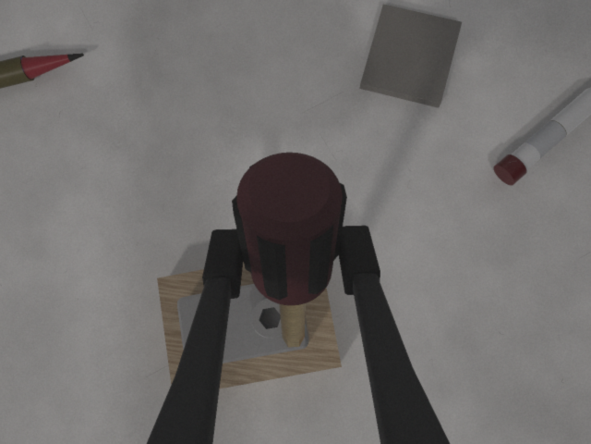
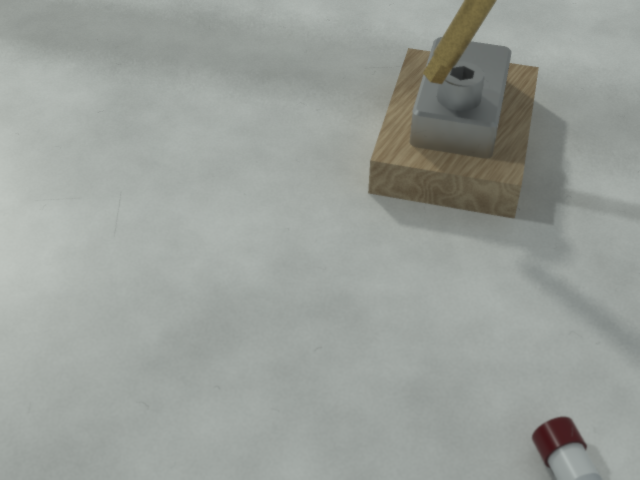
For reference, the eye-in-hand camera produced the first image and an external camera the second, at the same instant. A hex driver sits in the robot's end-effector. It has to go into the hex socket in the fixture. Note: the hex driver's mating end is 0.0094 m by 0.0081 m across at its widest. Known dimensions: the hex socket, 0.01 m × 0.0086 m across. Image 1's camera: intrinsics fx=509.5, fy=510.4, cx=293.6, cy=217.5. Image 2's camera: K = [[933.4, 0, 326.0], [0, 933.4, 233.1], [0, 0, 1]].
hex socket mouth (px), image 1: (270, 318)
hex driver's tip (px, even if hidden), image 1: (293, 337)
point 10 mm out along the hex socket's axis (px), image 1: (267, 318)
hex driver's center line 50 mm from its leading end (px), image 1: (292, 292)
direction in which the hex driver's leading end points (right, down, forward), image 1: [0.01, 0.51, 0.86]
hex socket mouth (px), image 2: (462, 73)
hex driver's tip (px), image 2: (433, 76)
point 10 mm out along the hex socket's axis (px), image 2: (465, 50)
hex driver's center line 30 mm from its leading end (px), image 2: (469, 17)
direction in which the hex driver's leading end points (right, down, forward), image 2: [-0.32, 0.54, 0.78]
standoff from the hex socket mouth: 2.5 mm
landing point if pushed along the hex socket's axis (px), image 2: (433, 81)
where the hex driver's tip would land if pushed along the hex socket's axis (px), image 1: (293, 337)
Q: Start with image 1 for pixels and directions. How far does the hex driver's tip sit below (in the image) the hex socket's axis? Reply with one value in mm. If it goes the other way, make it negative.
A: 8.0
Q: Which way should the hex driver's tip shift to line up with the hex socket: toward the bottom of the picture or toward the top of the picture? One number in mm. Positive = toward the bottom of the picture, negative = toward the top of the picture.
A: -8.0
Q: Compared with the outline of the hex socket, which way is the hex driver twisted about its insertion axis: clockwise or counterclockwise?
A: It's twisted clockwise.
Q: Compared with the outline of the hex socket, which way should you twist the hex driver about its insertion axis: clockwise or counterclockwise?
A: Twist it counterclockwise.
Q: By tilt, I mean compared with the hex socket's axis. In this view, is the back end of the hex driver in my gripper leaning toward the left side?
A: No
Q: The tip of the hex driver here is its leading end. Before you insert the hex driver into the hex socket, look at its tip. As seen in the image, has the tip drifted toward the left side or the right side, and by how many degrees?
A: The left side, 3 degrees
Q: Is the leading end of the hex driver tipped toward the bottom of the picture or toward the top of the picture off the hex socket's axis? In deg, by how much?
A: down, 21 deg
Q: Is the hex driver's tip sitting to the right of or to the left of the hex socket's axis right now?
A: right
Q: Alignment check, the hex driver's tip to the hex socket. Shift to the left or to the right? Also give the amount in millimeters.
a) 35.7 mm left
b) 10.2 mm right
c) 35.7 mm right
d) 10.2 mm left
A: d
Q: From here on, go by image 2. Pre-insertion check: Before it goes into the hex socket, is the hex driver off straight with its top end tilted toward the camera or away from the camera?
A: Its top end is tilted 9° toward the camera.
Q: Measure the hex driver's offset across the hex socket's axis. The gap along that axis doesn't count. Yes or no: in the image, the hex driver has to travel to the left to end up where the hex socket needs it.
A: No
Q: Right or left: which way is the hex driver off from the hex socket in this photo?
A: It's off to the left.
